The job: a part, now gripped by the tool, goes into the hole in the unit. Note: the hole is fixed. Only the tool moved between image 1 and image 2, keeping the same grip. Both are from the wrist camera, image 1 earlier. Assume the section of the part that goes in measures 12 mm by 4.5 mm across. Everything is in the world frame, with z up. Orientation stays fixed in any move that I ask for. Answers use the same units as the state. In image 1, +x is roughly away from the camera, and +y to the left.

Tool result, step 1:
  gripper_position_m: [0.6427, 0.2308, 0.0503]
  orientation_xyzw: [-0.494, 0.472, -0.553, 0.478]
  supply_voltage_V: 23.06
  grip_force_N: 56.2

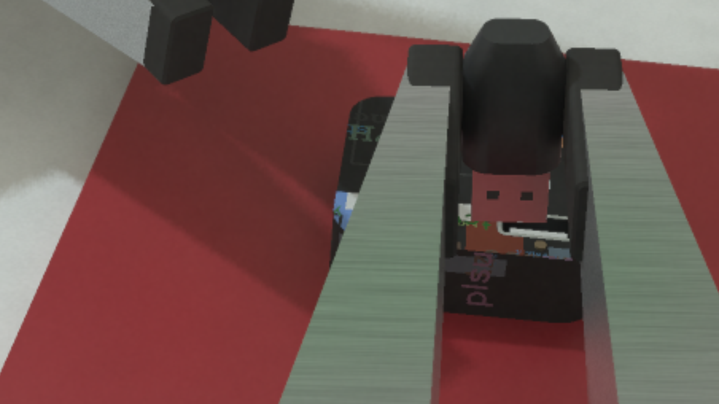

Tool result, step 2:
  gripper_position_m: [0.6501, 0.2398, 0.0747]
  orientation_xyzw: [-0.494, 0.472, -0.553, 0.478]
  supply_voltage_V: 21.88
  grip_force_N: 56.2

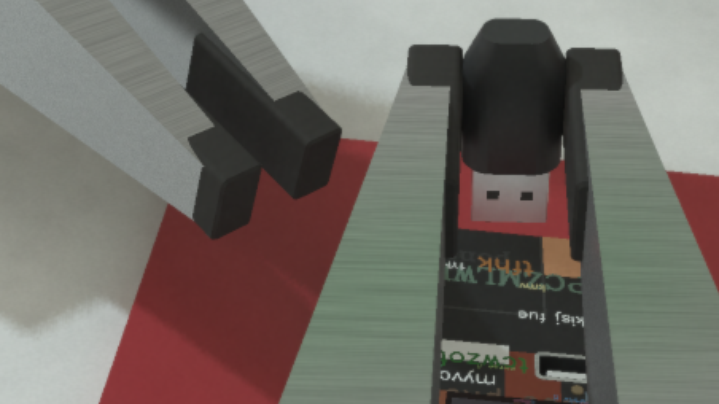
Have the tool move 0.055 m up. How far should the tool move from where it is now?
[0.0000, 0.0000, 0.0550]
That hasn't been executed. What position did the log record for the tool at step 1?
[0.6427, 0.2308, 0.0503]
